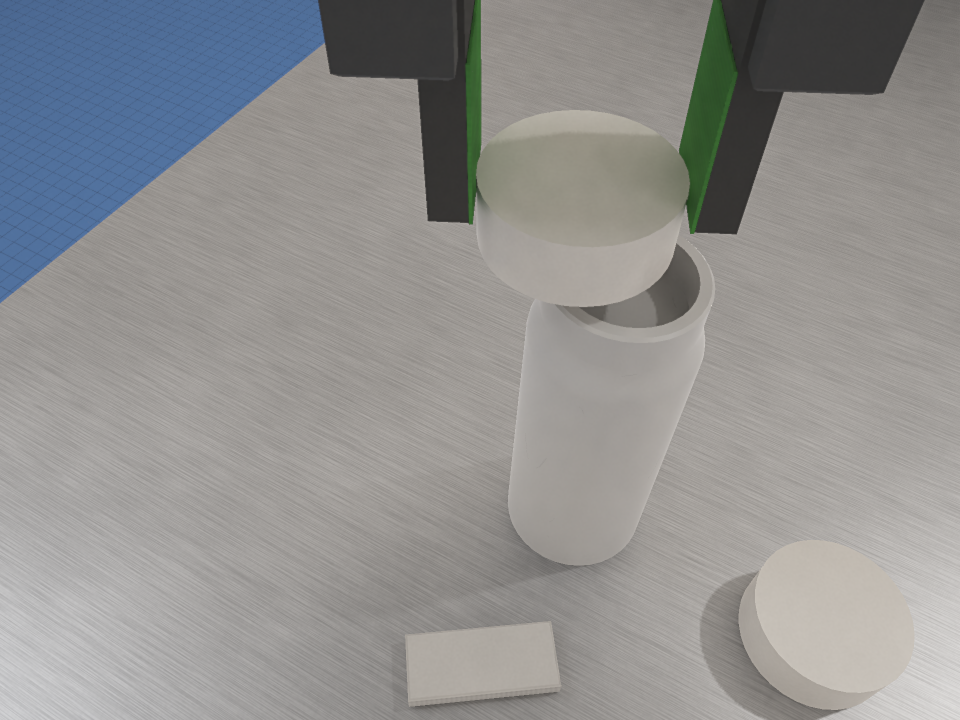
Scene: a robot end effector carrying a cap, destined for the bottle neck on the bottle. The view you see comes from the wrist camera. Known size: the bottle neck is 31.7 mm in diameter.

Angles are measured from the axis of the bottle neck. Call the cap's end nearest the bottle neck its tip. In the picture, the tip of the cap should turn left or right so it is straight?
left
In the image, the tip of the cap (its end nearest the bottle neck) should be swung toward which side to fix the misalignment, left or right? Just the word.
left
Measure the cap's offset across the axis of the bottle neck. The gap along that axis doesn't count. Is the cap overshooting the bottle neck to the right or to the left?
left
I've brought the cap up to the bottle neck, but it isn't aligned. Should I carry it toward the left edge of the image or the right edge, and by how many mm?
The right edge, 11.2 mm
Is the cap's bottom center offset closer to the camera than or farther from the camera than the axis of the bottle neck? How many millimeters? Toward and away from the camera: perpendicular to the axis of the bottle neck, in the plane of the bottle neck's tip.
3.4 mm farther
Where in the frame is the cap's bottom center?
x=575, y=234
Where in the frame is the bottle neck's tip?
x=629, y=274
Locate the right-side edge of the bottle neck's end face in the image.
x=712, y=289
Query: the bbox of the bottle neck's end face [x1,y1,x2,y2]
[547, 217, 711, 337]
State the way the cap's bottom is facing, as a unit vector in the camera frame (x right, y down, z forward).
[0.01, 0.62, 0.79]
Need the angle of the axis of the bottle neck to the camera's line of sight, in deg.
45
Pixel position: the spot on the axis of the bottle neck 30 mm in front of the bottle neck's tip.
x=662, y=139
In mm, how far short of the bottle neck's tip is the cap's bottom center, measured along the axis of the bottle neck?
4.1 mm
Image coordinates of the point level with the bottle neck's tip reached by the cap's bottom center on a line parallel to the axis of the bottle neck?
x=572, y=250
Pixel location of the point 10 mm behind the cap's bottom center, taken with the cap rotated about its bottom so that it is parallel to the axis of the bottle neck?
x=581, y=192
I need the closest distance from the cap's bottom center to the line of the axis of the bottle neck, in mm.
11.7
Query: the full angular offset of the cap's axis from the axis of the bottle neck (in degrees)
2
